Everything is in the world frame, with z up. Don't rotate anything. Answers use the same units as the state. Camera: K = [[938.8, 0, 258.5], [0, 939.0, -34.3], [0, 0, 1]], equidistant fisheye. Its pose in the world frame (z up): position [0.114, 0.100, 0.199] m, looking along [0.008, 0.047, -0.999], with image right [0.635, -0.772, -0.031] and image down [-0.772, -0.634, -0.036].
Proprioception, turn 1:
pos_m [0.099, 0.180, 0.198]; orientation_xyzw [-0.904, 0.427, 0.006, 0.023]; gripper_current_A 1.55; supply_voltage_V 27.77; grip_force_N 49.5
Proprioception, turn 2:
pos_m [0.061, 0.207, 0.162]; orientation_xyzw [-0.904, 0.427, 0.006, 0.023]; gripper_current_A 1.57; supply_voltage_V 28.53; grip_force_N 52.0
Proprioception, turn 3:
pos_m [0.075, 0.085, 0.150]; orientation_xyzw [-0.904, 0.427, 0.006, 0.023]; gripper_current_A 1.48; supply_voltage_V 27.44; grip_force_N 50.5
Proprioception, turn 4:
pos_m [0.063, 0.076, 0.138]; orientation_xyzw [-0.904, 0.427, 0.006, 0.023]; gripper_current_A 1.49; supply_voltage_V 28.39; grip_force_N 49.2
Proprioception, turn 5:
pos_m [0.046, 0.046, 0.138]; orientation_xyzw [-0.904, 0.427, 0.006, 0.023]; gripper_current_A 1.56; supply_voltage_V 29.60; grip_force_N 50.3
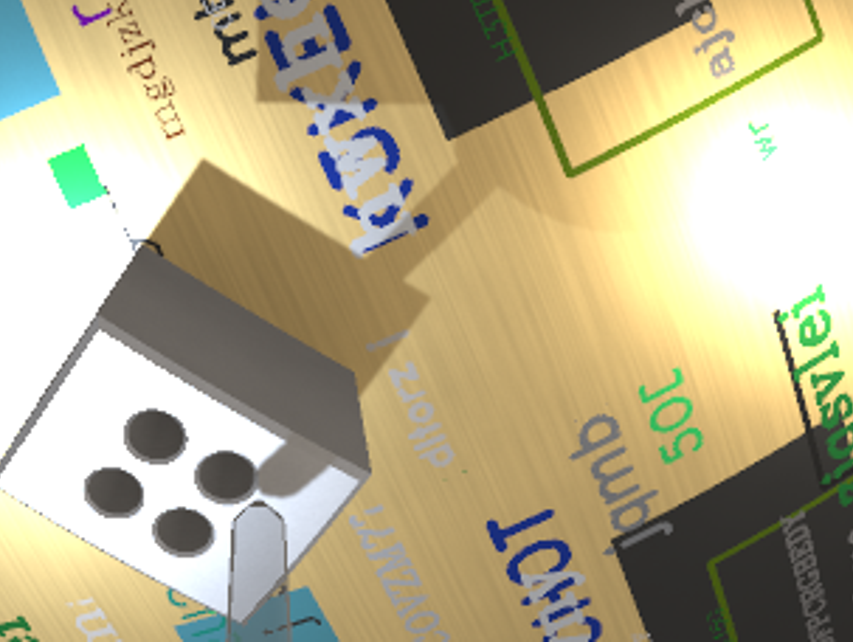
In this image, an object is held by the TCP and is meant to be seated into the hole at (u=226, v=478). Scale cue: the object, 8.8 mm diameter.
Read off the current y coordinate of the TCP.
0.046
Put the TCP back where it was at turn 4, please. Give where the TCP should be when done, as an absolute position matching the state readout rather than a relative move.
[0.063, 0.076, 0.138]
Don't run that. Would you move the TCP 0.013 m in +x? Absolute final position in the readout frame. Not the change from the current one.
[0.059, 0.046, 0.138]
